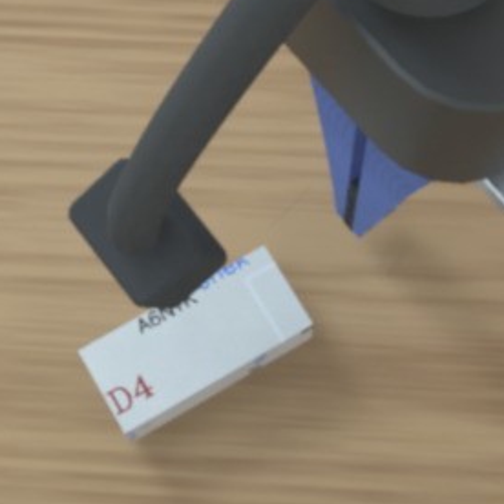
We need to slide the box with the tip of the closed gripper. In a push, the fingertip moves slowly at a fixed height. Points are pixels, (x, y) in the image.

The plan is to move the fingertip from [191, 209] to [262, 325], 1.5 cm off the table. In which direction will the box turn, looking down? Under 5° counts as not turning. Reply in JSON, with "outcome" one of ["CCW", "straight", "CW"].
{"outcome": "CW"}
